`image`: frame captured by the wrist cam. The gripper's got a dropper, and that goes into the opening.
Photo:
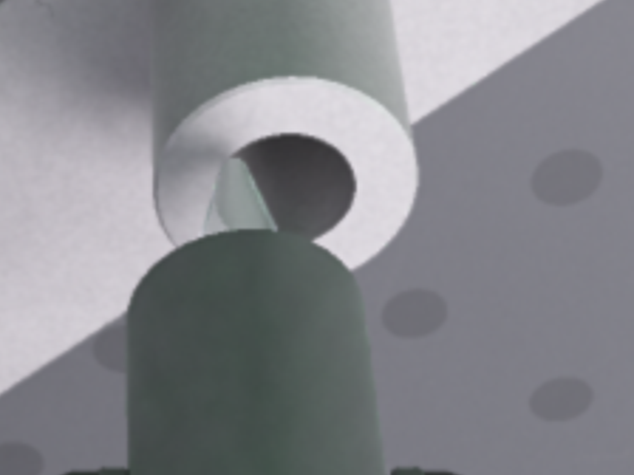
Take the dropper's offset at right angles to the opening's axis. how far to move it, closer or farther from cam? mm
farther, 4.5 mm
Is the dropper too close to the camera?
Yes.
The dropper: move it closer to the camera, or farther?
Farther
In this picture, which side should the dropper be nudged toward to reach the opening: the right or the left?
It should be nudged toward the right.
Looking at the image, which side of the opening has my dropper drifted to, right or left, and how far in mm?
Left, 4.0 mm
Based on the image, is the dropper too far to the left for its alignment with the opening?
Yes
